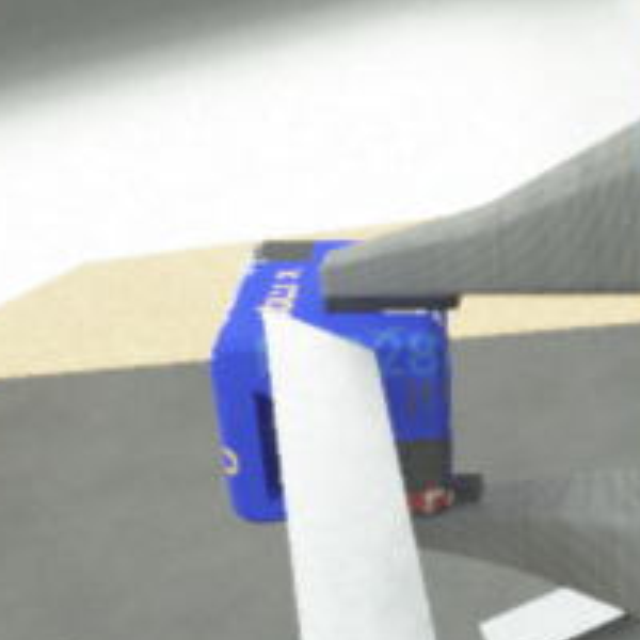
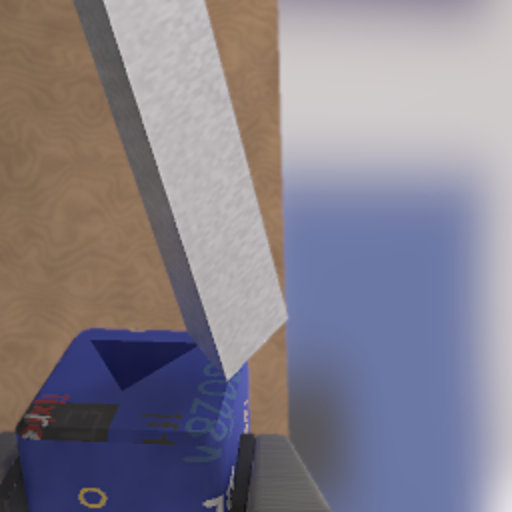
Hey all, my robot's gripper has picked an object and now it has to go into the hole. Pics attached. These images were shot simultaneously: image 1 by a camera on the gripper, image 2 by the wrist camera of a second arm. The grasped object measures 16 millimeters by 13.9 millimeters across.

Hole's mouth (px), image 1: (298, 446)
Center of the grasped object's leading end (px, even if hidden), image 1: (305, 354)
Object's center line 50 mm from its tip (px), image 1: (341, 595)
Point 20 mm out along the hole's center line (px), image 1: (284, 509)
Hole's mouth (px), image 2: (138, 356)
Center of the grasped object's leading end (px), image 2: (235, 345)
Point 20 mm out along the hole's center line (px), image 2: (128, 236)
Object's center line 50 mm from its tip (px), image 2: (129, 6)
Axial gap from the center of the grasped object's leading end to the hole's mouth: 4 mm
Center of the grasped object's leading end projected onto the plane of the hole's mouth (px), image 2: (235, 369)
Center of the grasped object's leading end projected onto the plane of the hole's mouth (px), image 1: (308, 344)

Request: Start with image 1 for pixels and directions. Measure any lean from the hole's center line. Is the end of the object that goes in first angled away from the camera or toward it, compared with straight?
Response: toward

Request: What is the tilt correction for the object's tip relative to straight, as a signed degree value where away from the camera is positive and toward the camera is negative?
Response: +9°

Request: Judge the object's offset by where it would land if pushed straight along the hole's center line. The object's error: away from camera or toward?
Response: Toward the camera.

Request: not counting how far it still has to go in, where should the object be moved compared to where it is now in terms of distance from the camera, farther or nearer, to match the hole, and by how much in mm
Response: farther, 16 mm

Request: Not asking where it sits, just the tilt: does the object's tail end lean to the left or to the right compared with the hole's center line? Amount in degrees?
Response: Right, 11°

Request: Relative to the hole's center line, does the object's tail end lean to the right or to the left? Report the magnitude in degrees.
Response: Right, 11°
